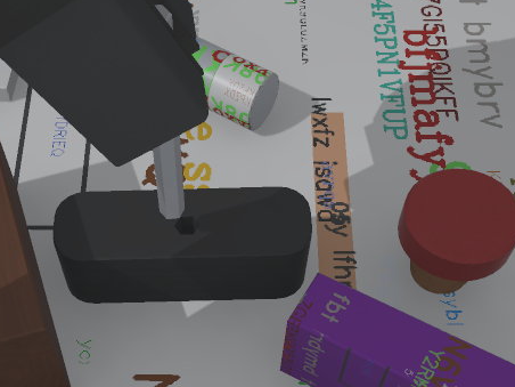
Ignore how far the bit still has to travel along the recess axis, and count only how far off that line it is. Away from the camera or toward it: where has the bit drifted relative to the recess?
Toward it
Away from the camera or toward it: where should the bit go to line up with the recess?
Away from it
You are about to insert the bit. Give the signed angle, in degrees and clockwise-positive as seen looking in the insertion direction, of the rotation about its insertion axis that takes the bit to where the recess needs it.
+6°
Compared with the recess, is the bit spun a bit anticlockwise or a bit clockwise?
anticlockwise
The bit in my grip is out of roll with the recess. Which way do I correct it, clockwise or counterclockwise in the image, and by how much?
Clockwise, by 6°.
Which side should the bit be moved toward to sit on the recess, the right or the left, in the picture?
right
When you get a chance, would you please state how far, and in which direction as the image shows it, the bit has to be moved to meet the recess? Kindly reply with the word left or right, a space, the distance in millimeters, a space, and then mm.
right 3.5 mm
